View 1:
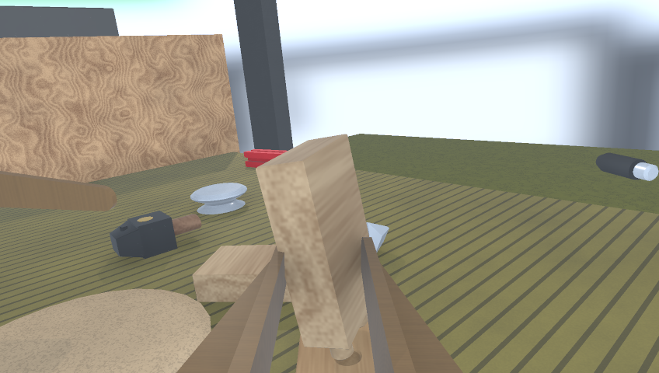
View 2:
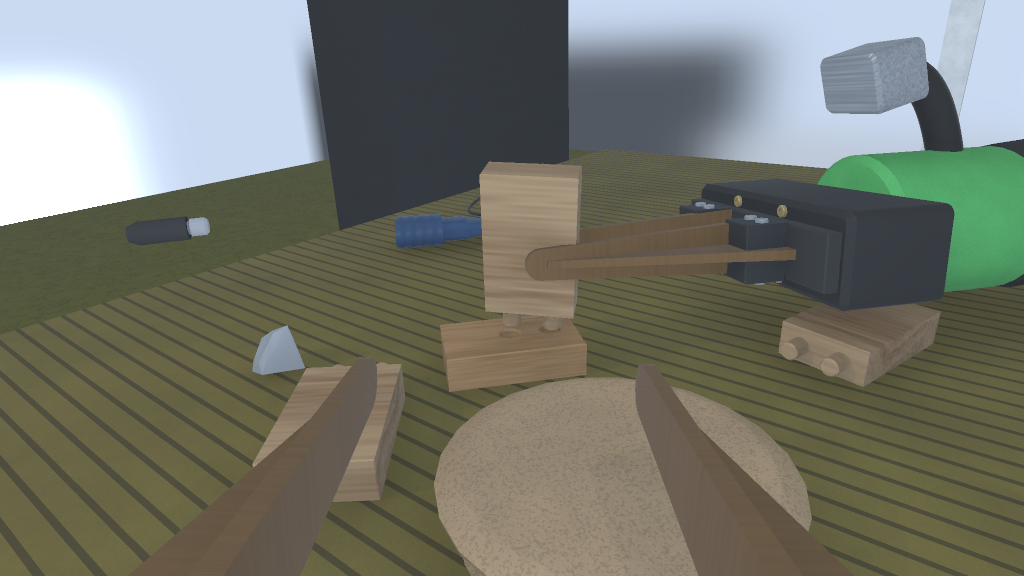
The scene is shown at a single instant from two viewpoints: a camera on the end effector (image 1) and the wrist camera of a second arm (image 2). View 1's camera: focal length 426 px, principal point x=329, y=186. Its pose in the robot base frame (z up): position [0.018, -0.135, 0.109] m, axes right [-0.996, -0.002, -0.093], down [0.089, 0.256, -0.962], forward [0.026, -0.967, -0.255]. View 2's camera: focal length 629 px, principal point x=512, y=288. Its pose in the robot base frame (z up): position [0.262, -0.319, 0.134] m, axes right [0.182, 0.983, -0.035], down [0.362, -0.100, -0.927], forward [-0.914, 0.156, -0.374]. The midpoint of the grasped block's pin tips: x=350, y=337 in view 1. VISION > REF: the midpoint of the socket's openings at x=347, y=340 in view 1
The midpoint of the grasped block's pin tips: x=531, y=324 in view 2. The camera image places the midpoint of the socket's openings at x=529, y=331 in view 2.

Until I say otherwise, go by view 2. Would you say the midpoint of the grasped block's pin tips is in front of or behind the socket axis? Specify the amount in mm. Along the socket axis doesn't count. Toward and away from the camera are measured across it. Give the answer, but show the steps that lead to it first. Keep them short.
View 2: bottom at x=531, y=324, socket at x=529, y=331
View 1: bottom at x=350, y=337, socket at x=347, y=340
Let g be the gap along the axis, d the offset away from view 2's camera, and s the offset to the right in view 2
s ≈ 1.0 mm
In view 2 it looks 2.7 mm out along the axis: 0.9 g + 0.44 d = 2.7
In view 1 it looks 1.5 mm across the axis (right is positive): 0.98 d - 0.22 s = 1.5
Solving: g = 2.1 mm, d = 1.8 mm
So: 1.8 mm behind
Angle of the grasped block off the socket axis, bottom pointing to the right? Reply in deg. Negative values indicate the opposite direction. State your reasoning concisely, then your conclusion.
Bottom at x=531, y=324
50 mm back along its center line: x=531, y=218
If it were straight, that would be at x=529, y=213
The difference has a component of 2.4 px to the right
At about 2.49 px/mm, that's 2.4 / 2.49 = 1.0 mm
Its top leans asin(1.0 / 50) = 1° that way, so its bottom points to the left
So: -1
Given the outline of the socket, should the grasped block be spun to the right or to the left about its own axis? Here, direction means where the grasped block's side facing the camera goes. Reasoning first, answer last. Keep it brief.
Across its bottom, its midline runs from x=503, y=322 to x=560, y=327
Matched to the socket, that would run from x=503, y=328 to x=559, y=321
So it's rolled about 21° to the left
So: right
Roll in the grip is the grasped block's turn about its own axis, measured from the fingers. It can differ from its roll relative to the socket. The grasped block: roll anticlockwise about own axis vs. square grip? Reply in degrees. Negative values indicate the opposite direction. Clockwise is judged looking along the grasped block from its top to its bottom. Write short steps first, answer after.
Across its bottom, its midline runs from x=503, y=322 to x=560, y=327
Square in the fingers, that would run from x=503, y=328 to x=559, y=321
So it's rolled about 21° clockwise
So: -21
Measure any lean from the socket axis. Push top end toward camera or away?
away
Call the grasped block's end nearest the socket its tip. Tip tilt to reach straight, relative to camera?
7° toward the camera.
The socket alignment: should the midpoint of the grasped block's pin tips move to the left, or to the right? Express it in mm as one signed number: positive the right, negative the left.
-1.0
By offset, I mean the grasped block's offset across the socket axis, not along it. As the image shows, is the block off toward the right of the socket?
Yes
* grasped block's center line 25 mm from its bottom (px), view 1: x=335, y=275
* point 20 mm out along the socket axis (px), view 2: x=528, y=288
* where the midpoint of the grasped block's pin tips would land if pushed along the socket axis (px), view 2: x=532, y=329
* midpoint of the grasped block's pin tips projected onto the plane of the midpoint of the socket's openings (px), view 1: x=351, y=342
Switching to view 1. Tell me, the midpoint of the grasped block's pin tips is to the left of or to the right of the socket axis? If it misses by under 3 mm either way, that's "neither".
neither
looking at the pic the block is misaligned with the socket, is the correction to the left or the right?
to the left
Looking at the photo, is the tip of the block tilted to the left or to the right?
To the right.
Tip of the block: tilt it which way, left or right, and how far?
7° to the left
